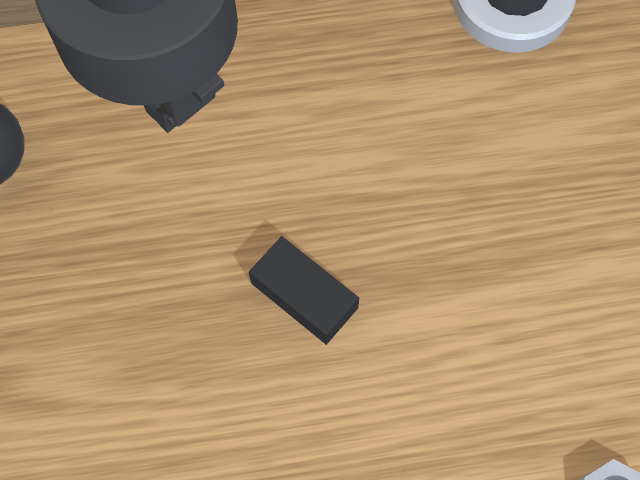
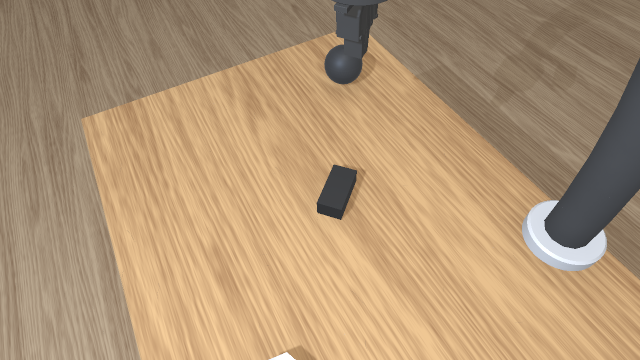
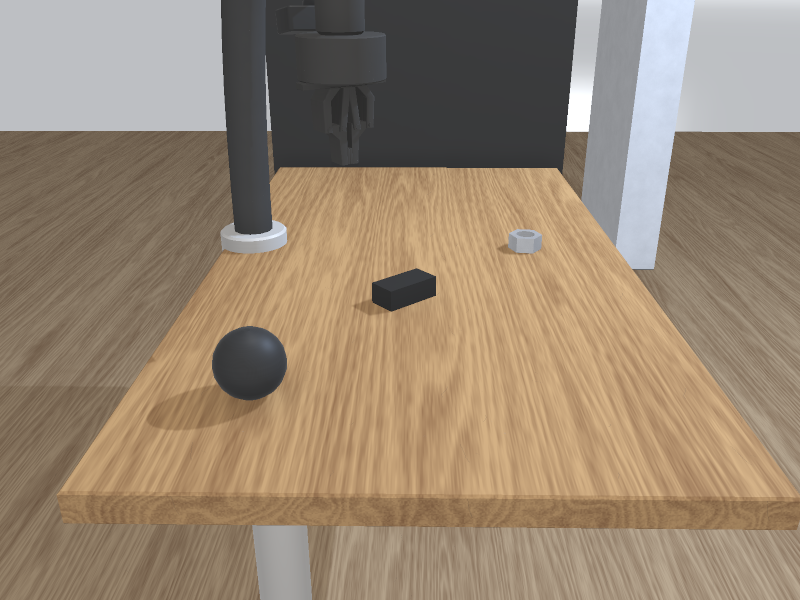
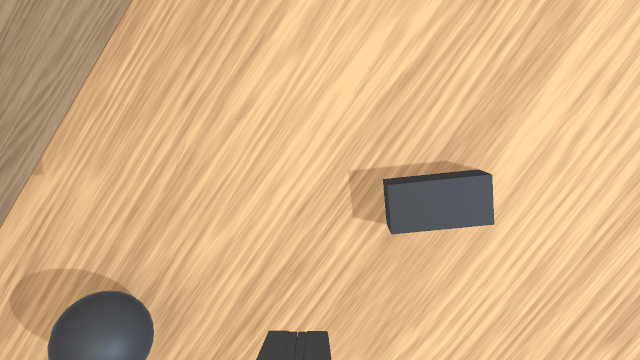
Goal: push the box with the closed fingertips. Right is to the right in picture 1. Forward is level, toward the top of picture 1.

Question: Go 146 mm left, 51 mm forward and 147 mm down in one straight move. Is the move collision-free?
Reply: No.
